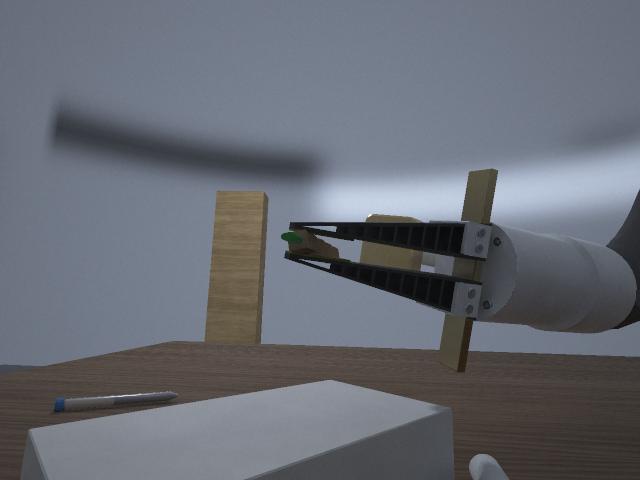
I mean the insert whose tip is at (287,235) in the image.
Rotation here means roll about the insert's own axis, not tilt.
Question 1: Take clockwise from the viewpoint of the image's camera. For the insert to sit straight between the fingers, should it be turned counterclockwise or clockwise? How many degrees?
clockwise, 19°

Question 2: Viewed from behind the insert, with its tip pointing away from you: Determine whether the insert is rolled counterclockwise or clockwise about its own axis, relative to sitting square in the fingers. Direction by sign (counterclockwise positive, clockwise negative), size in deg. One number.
-19

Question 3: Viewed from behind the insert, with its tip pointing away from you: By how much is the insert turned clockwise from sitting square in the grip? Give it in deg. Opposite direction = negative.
19
